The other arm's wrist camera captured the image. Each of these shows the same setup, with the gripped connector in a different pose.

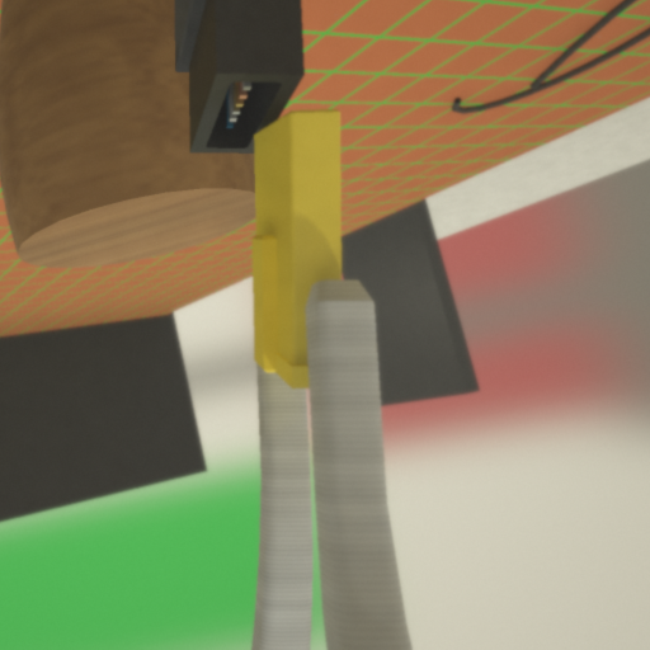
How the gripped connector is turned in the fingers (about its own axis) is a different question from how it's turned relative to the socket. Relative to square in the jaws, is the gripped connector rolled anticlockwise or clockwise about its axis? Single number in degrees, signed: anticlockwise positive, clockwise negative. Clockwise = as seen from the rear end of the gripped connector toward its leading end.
0
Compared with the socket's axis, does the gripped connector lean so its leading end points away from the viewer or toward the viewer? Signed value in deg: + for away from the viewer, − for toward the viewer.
-15
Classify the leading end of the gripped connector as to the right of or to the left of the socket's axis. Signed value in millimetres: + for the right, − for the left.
+5

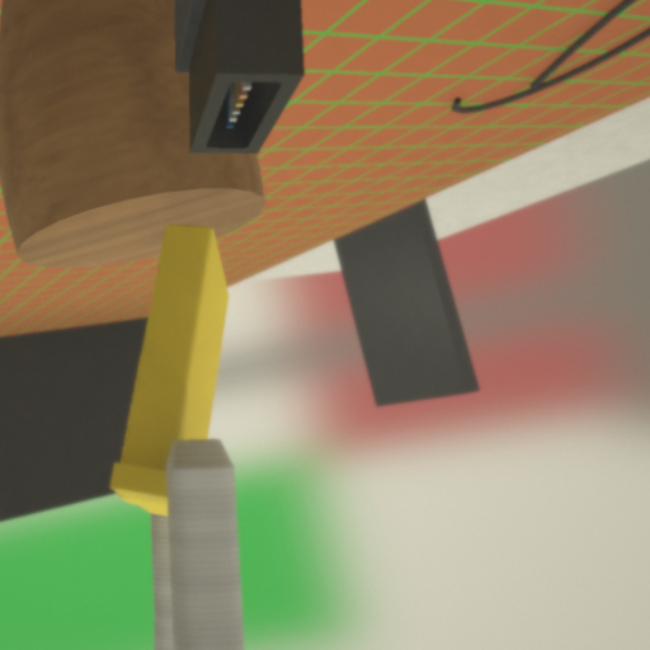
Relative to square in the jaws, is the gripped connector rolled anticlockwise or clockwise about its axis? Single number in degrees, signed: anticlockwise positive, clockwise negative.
+16
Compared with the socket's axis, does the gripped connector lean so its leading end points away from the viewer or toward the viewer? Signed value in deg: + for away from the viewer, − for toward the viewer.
+12
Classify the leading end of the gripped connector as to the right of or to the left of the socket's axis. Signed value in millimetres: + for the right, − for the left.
-4

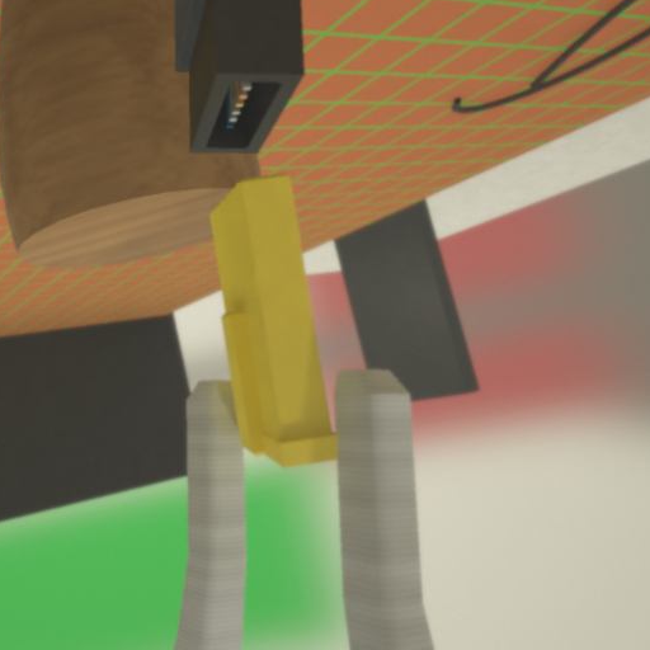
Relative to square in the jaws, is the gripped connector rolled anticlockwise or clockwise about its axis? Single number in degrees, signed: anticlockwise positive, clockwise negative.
+28
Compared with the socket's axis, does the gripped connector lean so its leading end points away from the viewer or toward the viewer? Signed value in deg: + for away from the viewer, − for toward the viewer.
-8
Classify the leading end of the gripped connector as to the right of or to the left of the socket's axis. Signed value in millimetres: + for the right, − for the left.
0

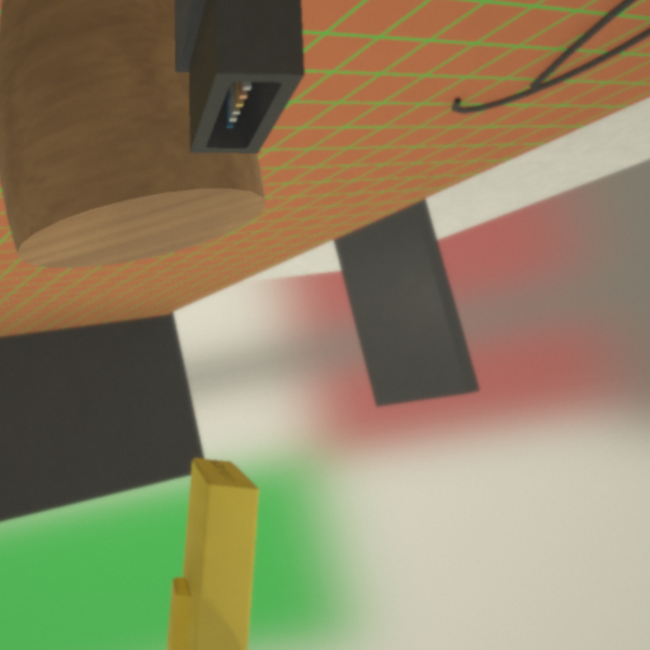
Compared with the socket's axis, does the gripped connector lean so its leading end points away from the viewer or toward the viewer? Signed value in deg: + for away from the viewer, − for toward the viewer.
-3
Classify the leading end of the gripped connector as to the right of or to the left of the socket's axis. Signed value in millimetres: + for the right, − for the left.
-3

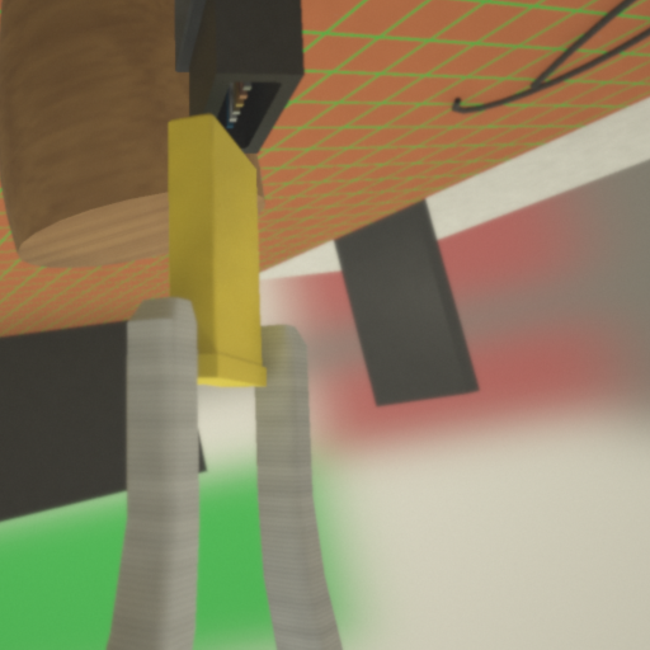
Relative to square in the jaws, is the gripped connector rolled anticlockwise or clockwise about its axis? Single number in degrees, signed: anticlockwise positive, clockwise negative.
-13
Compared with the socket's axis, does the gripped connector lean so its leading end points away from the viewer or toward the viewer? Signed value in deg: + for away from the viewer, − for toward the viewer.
0
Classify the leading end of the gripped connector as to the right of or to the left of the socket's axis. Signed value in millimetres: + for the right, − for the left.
-3

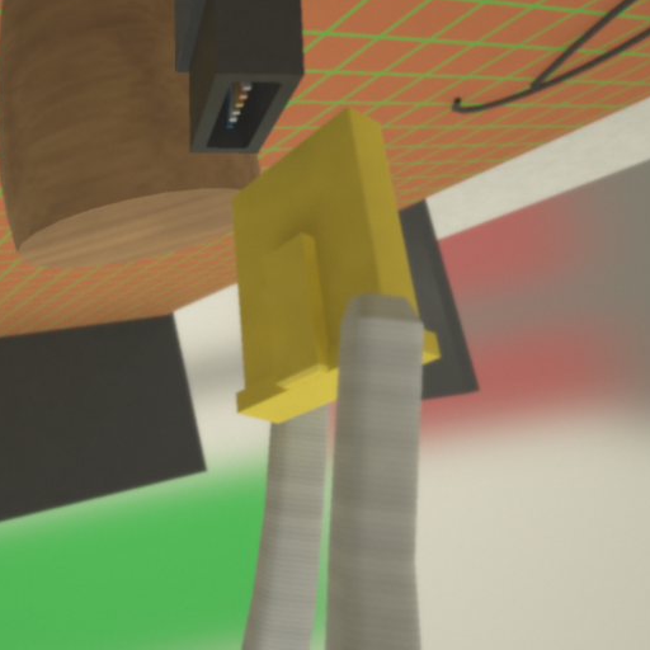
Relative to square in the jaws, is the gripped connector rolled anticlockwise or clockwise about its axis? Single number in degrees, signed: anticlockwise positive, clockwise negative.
-29
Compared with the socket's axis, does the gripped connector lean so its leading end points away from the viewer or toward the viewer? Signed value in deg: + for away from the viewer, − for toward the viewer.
+19
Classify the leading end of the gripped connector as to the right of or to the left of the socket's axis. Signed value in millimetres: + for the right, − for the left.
+6
